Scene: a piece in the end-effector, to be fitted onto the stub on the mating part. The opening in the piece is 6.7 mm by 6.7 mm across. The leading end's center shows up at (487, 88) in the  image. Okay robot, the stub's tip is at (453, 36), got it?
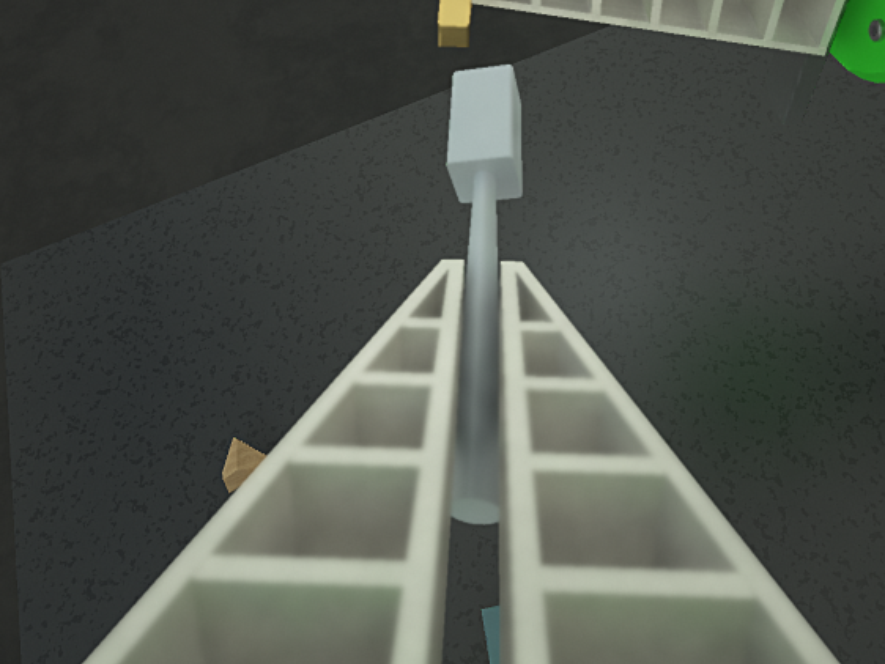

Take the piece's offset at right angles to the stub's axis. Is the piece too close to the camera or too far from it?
Too far

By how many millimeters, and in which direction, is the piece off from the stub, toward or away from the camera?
3 mm away from the camera
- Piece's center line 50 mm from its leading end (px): (481, 319)

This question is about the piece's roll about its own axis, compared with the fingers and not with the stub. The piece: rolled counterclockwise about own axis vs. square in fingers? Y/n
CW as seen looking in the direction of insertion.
Yes
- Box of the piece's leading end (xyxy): [452, 63, 521, 112]
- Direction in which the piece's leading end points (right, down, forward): [0.03, -0.77, 0.63]
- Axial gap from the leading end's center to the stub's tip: 12 mm
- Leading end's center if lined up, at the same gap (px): (450, 76)

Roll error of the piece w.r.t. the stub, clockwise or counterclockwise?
Counterclockwise

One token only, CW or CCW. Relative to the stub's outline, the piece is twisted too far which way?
CCW
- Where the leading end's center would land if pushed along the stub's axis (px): (488, 48)
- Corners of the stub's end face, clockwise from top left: (440, 25), (466, 26), (466, 46), (440, 46)
